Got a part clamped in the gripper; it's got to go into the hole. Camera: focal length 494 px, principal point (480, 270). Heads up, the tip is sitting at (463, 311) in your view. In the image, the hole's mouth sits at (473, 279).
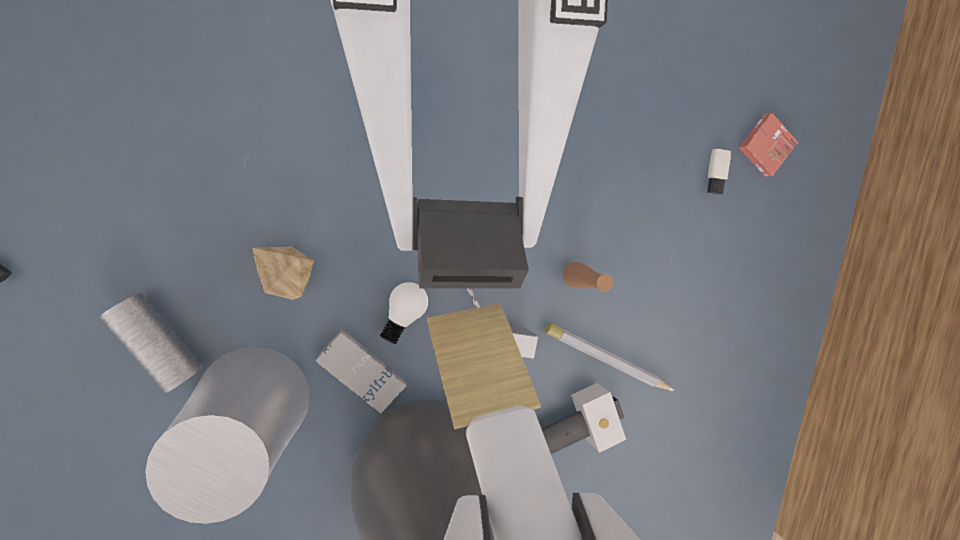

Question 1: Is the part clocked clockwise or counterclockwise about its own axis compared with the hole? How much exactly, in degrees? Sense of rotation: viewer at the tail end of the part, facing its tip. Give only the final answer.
counterclockwise, 6.8°

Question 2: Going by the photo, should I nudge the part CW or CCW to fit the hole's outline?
Nudge it 6.8° CW.

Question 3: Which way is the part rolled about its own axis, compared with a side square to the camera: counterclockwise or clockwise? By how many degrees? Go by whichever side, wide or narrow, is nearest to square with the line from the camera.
clockwise, 11.4°

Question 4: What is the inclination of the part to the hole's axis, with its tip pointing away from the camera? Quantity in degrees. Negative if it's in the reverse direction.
7.5

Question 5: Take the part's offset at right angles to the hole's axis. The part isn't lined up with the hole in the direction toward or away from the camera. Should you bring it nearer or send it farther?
Nearer

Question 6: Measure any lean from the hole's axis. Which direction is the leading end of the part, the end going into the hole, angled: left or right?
left

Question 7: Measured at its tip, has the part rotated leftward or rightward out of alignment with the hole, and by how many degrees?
Leftward, 9.9°

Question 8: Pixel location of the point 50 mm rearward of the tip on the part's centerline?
(515, 470)

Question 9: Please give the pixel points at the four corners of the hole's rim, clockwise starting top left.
(433, 275), (514, 276), (511, 282), (431, 282)

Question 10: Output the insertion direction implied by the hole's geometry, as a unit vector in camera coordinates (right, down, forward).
[-0.11, -0.83, 0.55]

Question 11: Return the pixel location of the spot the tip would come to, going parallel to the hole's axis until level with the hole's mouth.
(461, 284)
